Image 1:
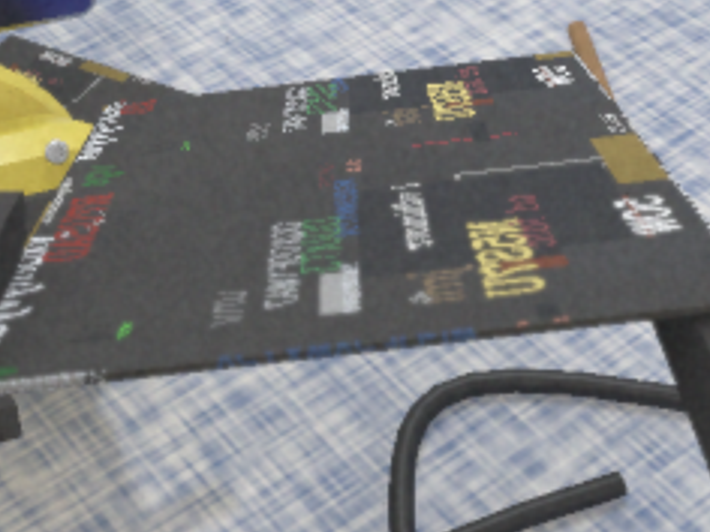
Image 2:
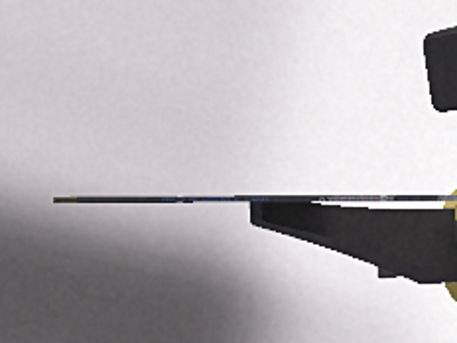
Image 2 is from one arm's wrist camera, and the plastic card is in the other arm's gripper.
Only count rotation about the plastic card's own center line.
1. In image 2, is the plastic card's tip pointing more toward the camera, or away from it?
toward
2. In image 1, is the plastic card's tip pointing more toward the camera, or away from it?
away
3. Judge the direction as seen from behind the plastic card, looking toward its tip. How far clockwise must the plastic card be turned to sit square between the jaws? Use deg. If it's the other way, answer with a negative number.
7
